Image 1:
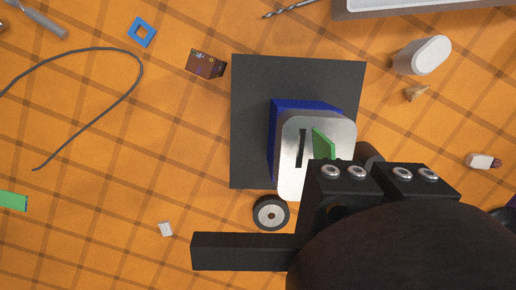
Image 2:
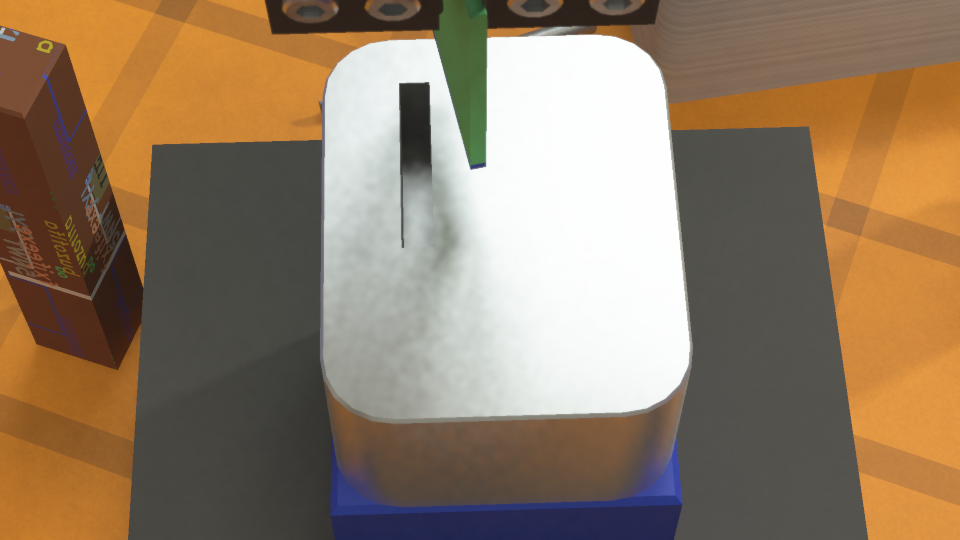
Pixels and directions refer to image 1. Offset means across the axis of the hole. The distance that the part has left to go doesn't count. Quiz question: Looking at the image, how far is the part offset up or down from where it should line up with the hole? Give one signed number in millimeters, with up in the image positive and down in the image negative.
+4 mm

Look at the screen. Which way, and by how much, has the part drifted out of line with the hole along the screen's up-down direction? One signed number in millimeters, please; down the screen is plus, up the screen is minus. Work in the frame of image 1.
-4 mm

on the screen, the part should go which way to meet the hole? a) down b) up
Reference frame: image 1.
a

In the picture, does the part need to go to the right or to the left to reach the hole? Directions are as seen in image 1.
It needs to go to the left.

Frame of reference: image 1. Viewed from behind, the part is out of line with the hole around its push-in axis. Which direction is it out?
Counterclockwise

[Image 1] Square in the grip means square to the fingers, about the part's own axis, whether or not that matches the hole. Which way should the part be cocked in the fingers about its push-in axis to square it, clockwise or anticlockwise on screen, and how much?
clockwise, 11.1°
